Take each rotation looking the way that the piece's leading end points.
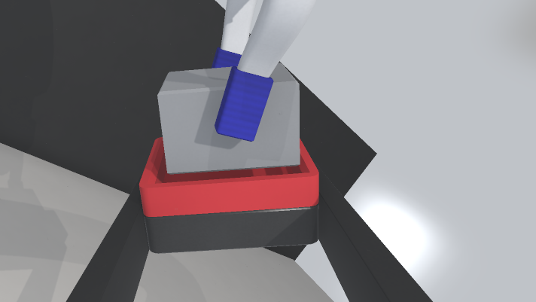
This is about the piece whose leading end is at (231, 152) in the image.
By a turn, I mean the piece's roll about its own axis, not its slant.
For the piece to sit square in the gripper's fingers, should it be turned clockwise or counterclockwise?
counterclockwise

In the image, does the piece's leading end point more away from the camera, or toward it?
away
